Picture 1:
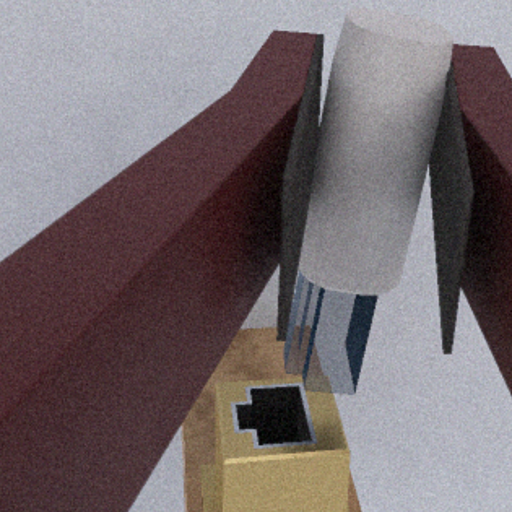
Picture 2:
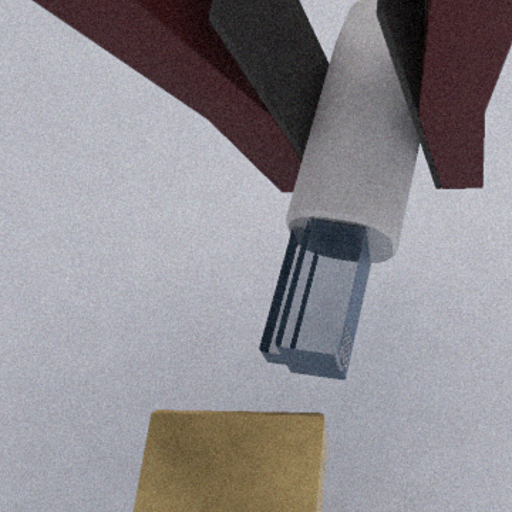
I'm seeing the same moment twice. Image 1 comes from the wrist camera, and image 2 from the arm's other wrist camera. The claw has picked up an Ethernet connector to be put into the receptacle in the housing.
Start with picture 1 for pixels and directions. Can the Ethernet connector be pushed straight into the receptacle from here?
Not yet. Swing the Ethernet connector's tail end 8° left, pivoting on its tip. Twist it 4° counterclockwise, as seen from its tail end. Move the Ethernet connector 5.7 mm left and 1.1 mm toward the camera. Then guide it straight in.
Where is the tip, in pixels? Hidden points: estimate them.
(325, 367)
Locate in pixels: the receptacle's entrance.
(279, 414)
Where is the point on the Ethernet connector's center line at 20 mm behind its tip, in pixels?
(354, 232)
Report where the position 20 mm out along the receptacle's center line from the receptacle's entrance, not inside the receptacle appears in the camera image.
(284, 283)
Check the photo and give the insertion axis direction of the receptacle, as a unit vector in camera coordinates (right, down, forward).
[-0.06, 0.93, 0.38]
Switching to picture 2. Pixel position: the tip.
(311, 364)
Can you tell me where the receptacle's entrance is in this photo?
(248, 426)
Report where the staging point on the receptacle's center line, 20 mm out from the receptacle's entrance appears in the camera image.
(271, 251)
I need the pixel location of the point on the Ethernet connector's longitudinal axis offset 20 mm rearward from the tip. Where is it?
(350, 203)
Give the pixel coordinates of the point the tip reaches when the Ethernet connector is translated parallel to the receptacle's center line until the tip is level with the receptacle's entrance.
(305, 427)
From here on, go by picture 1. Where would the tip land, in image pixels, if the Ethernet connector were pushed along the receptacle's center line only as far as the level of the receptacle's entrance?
(322, 410)
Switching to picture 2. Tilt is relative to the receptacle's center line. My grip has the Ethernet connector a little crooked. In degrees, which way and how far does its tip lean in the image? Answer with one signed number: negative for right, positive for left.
8°
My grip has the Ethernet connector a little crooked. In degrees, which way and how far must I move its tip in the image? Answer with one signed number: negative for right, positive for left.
-8°
